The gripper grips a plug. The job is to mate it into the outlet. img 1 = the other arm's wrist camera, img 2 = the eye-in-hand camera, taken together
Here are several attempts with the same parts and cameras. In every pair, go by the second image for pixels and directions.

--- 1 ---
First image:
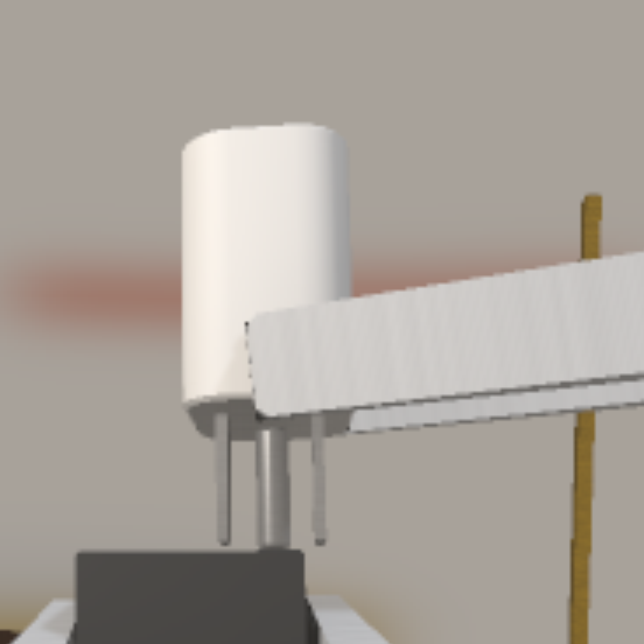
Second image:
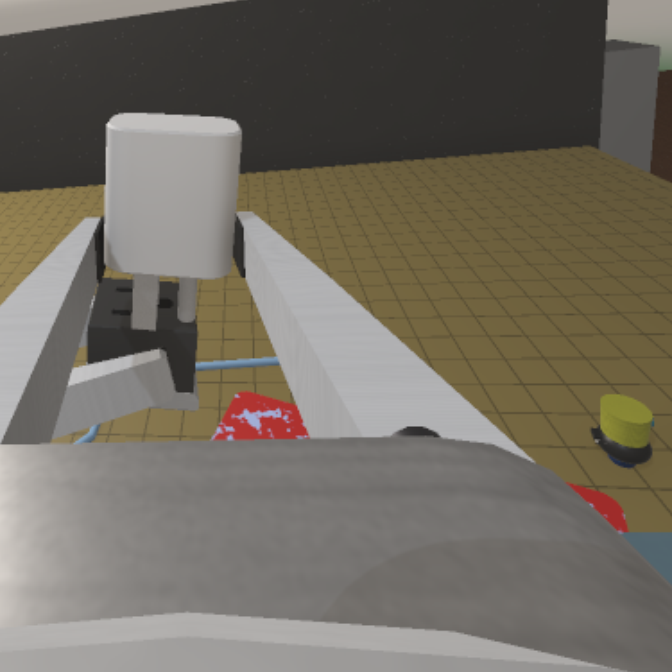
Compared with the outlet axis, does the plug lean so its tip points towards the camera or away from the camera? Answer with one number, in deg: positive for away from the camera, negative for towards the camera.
0

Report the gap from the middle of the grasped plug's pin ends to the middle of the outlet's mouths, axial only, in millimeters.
1.9

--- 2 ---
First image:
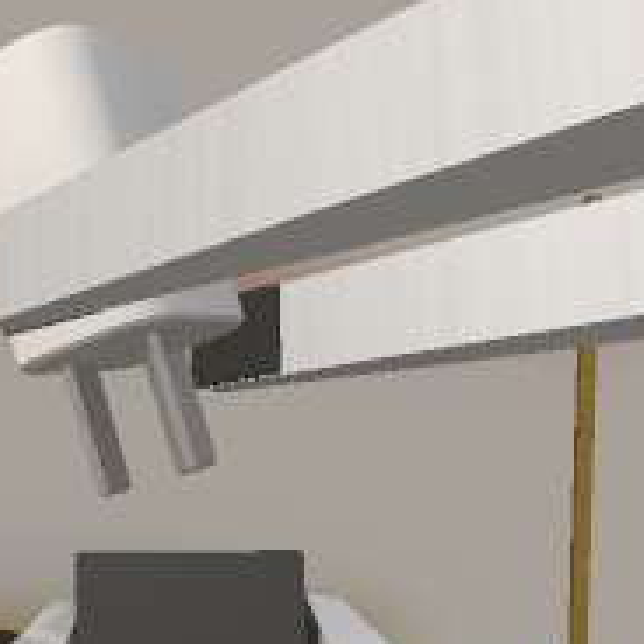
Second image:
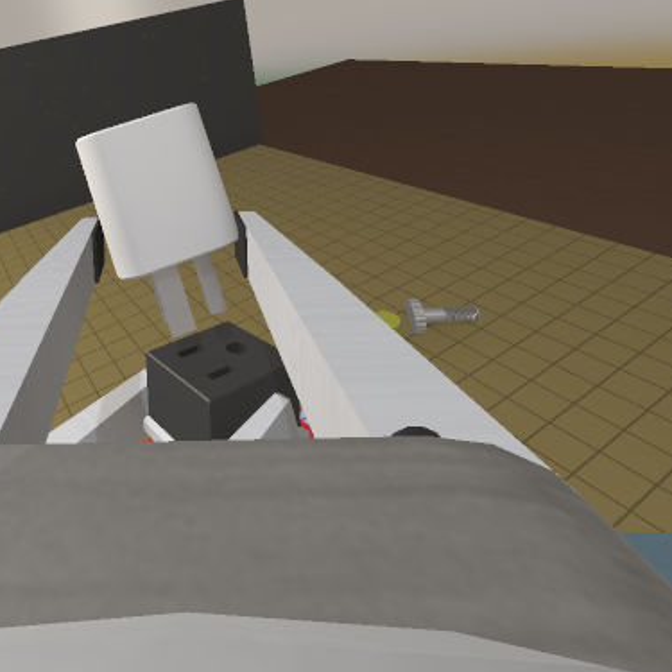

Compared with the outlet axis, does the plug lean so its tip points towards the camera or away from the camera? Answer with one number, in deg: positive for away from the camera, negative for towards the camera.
-7

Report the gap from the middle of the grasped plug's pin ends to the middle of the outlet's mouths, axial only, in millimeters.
10.4
